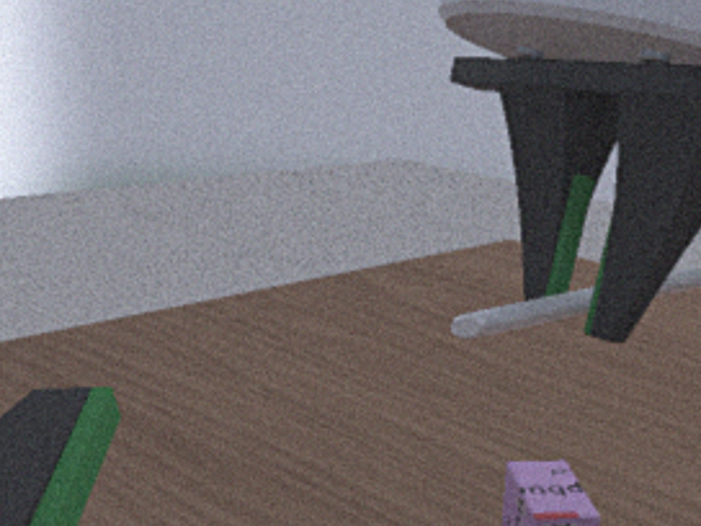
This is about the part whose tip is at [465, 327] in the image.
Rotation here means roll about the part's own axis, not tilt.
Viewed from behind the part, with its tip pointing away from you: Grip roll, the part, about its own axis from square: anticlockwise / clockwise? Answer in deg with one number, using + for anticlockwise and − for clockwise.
-17
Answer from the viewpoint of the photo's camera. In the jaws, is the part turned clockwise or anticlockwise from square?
Anticlockwise
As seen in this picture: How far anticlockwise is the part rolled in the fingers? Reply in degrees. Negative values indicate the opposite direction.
17
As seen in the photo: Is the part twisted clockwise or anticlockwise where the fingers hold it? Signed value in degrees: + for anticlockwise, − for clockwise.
17
